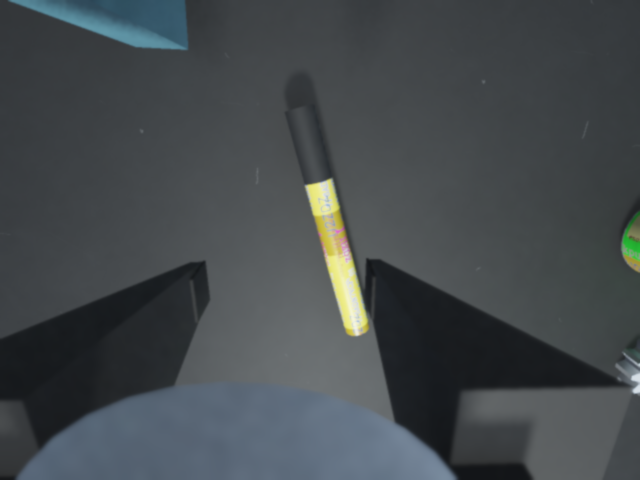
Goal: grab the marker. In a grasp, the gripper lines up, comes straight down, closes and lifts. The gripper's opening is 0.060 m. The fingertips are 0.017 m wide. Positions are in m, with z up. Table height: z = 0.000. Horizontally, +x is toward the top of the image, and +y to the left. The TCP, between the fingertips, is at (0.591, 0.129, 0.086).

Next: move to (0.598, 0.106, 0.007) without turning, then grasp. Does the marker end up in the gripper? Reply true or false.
true
